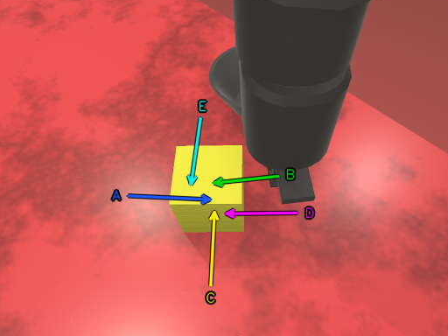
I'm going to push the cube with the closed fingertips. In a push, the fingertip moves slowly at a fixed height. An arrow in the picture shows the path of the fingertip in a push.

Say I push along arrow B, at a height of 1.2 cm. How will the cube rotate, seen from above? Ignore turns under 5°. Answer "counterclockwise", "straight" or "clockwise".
counterclockwise
